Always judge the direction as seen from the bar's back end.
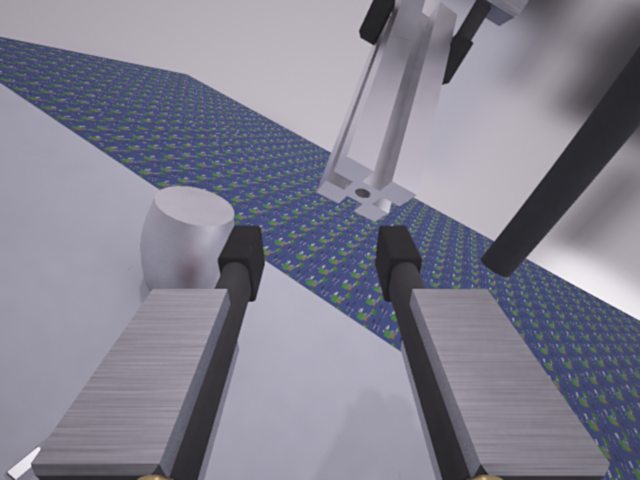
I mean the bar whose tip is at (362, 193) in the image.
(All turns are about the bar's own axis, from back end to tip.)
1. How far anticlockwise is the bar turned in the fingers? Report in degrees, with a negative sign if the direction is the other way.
8
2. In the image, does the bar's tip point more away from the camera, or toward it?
toward
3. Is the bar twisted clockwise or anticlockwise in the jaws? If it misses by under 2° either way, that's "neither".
anticlockwise
